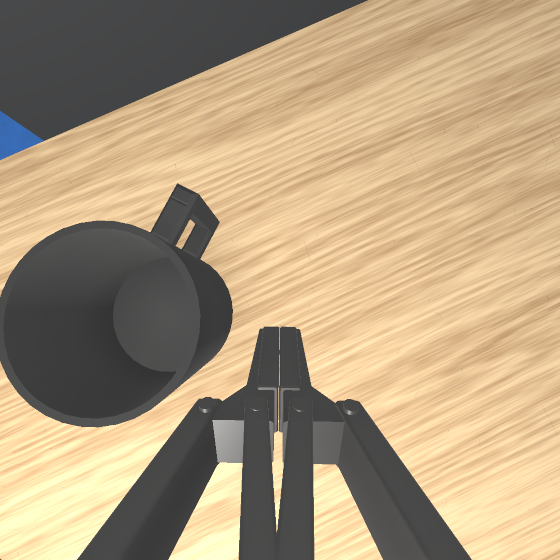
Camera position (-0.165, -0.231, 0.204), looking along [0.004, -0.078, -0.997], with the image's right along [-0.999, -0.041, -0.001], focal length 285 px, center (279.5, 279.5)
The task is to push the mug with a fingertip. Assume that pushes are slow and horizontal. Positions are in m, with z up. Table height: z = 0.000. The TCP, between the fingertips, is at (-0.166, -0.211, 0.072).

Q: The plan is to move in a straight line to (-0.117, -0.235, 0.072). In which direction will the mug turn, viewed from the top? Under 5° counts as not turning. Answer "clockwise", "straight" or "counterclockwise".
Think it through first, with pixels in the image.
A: The push goes from (279, 346) to (176, 289).
In the image, it goes mostly left.
The center of mass is at (154, 306). Projected to the push's height, it's at (118, 308).
The push's line passes above the center of mass.
Pushing left, above the center of mass, turns it counterclockwise.
Answer: counterclockwise

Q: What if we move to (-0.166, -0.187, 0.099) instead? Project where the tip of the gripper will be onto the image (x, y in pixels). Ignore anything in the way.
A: (276, 426)

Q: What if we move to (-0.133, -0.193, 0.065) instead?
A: (209, 379)

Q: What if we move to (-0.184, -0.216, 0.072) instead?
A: (319, 337)

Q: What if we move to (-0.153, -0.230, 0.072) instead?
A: (252, 304)
